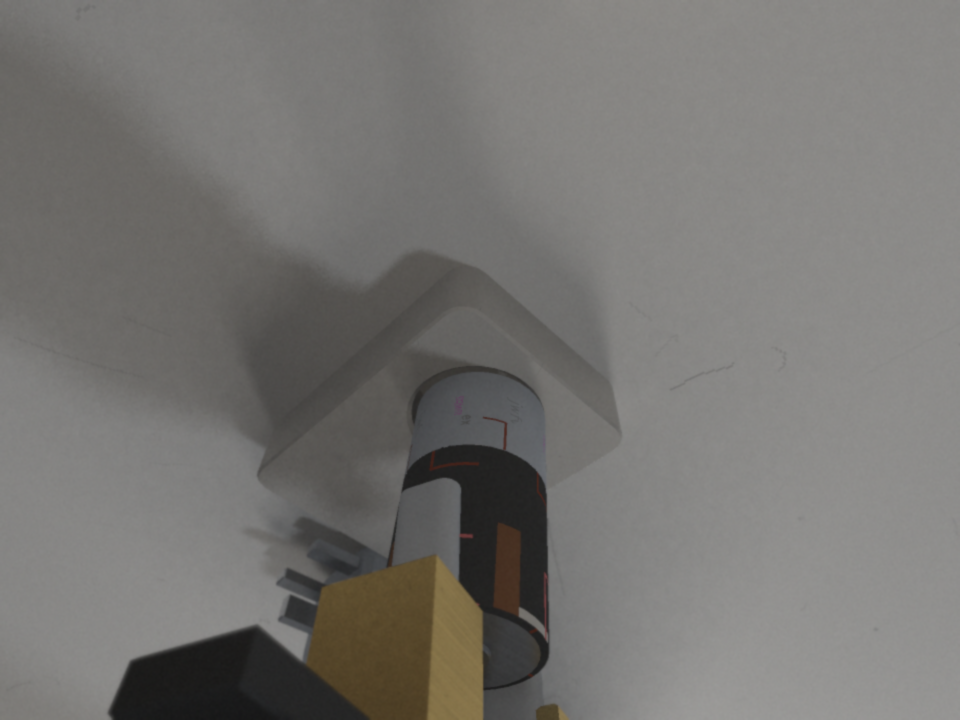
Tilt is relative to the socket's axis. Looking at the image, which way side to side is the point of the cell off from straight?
Right
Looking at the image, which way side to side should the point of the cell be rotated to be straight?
Left
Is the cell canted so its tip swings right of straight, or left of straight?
Right
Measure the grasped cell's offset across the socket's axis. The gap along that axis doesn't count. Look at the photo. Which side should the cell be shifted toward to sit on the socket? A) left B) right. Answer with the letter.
A
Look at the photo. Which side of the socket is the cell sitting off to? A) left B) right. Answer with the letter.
B
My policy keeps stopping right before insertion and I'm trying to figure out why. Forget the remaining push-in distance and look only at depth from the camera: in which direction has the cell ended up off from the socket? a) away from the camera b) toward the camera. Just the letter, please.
b
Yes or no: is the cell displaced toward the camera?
Yes
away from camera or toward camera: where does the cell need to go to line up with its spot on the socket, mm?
away from camera, 0.8 mm
